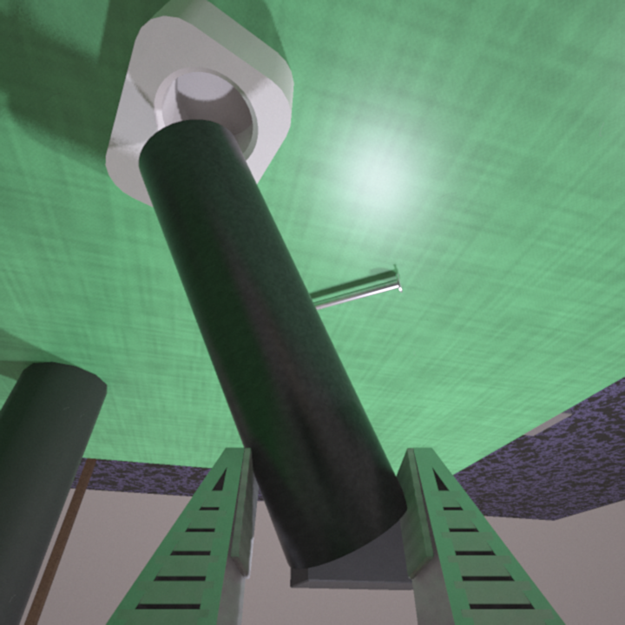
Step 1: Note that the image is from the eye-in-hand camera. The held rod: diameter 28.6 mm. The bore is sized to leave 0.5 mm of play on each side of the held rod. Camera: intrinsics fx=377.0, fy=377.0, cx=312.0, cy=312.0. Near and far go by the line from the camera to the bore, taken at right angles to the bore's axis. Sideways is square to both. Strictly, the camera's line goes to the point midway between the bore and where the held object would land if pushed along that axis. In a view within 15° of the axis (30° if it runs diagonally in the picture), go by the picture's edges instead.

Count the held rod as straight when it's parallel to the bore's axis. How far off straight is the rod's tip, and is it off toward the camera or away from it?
5.9°, toward the camera

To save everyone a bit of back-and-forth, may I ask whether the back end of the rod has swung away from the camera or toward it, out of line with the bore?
Away

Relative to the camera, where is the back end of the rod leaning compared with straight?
Away from the camera

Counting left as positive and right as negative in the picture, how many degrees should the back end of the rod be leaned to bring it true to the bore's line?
32.8°

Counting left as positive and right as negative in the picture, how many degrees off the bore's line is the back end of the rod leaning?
-32.8°
